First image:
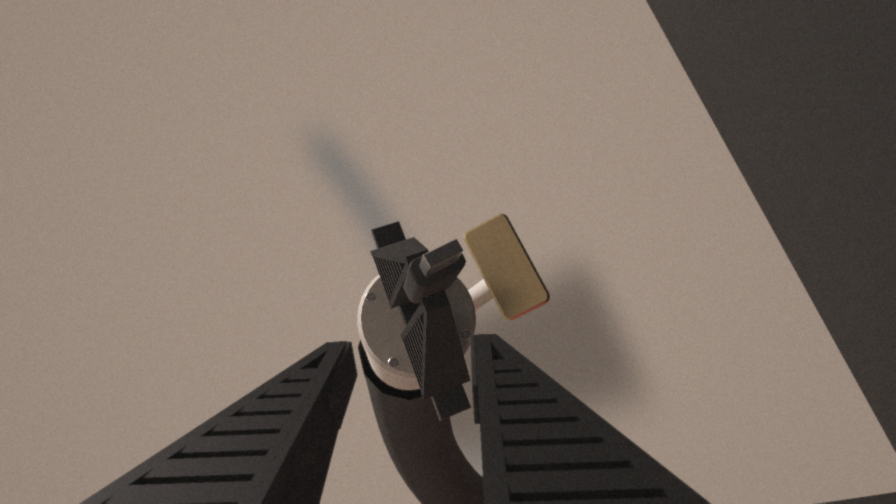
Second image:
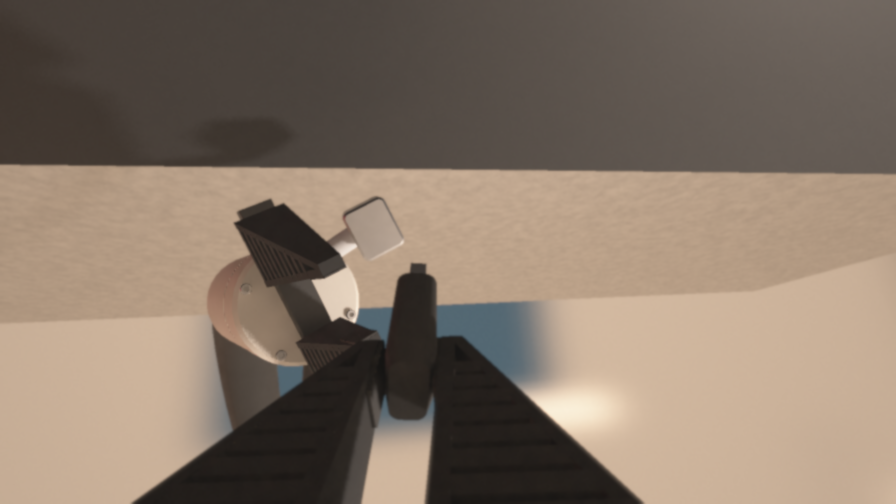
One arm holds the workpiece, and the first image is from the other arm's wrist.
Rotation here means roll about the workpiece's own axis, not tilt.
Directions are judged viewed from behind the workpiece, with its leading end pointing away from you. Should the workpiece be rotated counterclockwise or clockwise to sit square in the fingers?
Counterclockwise

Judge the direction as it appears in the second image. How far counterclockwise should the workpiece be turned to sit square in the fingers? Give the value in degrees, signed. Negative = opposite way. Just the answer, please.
8.3

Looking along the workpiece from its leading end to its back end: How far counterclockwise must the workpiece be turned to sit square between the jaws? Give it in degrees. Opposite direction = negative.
-8.3
